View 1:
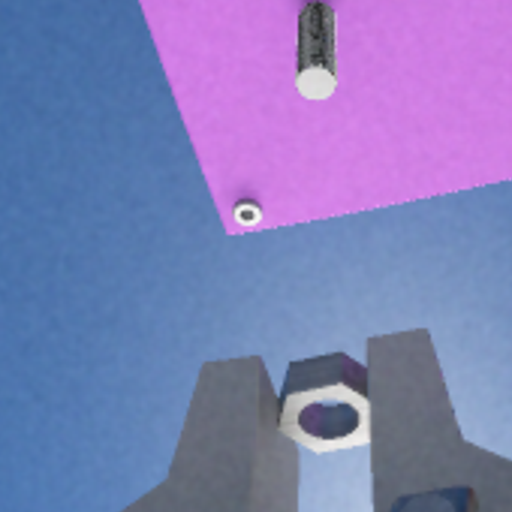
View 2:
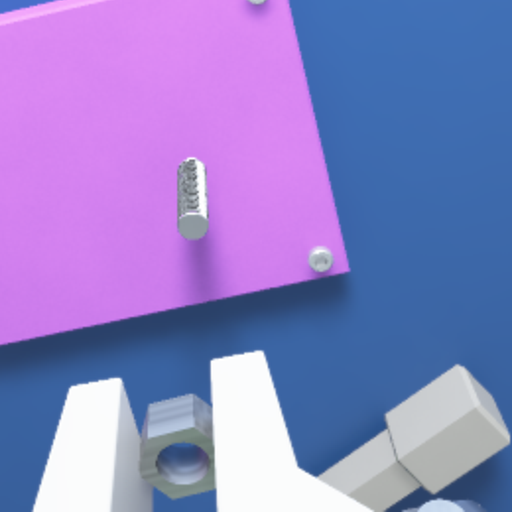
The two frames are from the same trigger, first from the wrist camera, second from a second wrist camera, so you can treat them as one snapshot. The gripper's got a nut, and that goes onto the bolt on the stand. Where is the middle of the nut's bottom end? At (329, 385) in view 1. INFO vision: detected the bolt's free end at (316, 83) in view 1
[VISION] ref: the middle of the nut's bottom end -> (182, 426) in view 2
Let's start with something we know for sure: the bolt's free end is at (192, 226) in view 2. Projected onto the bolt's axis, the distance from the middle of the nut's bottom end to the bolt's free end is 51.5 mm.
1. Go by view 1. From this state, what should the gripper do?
Swing the nut's rear end 2 degrees away from the camera, pivoting on its leading end. Move the nut 1.7 mm left and 6.0 mm toward the camera. Then slide it straight on.
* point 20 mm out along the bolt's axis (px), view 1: (314, 167)
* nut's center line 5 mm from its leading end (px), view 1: (329, 419)
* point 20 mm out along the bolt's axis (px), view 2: (193, 298)
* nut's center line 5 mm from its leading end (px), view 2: (182, 463)
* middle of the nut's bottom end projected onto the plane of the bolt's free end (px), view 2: (183, 197)
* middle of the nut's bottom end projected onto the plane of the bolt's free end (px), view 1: (328, 119)
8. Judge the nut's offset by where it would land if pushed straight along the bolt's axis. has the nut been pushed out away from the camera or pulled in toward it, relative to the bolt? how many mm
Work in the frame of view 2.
pulled in toward the camera, 6.1 mm
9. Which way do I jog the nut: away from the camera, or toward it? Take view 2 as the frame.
away
